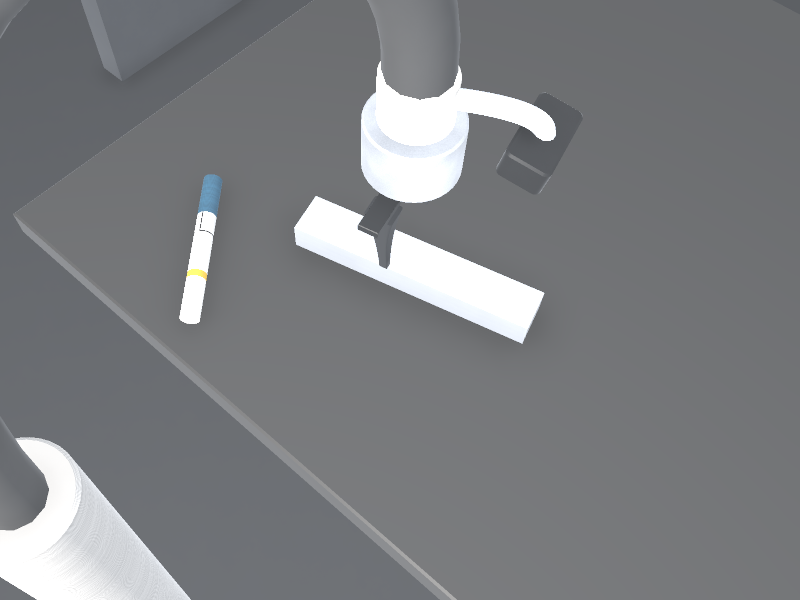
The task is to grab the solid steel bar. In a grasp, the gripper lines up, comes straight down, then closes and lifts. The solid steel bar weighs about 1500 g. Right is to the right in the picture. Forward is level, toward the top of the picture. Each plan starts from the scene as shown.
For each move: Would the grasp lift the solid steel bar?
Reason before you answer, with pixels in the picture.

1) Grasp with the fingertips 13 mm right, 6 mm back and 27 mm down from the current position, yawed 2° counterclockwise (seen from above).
Open fingertips: (402, 288) and (436, 228)
Their height above the table: 28 mm
Way in: clear.
Between the pads: nothing. They close 3 mm short of it.
Answer: No

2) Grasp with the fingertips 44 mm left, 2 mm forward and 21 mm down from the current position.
Open fingertips: (329, 273) and (368, 215)
Their height above the table: 34 mm
Way in: clear.
Between the pads: nothing. They close 9 mm short of it.
Answer: No
